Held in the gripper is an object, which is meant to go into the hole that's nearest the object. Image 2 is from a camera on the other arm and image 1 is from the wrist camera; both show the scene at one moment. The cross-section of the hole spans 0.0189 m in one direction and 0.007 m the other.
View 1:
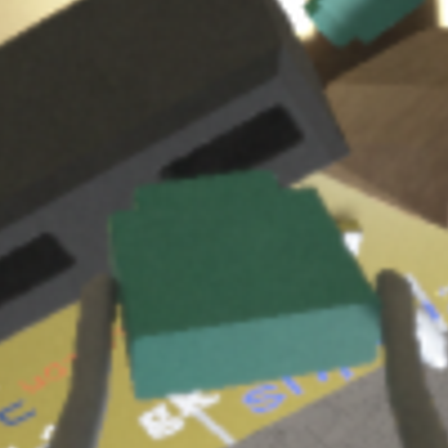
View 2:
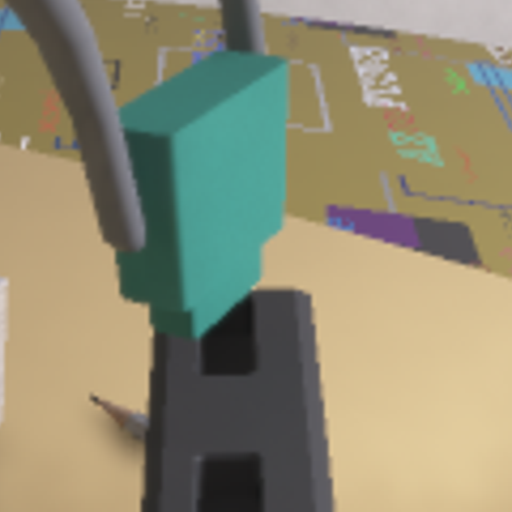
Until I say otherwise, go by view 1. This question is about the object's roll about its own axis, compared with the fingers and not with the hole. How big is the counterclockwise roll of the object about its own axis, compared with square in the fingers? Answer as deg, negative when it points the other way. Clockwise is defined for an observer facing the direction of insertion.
-2
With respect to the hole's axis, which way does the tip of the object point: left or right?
Left
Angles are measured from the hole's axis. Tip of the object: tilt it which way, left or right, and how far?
2° to the right
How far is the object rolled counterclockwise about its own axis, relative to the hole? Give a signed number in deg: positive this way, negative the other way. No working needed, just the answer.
-29
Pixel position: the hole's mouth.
(229, 155)
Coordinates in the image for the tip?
(202, 196)
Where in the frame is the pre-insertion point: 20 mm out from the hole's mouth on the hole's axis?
(262, 255)
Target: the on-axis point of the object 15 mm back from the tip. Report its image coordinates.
(230, 272)
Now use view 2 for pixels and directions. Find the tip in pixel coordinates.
(208, 304)
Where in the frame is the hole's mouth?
(226, 332)
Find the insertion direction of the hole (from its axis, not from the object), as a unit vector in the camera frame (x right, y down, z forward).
[0.04, 0.74, 0.67]
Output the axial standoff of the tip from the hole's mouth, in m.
0.0073
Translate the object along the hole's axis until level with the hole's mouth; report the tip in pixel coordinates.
(210, 352)
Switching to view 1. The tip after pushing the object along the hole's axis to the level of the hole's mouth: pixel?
(192, 161)
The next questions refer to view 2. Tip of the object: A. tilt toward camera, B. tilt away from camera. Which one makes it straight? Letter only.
B
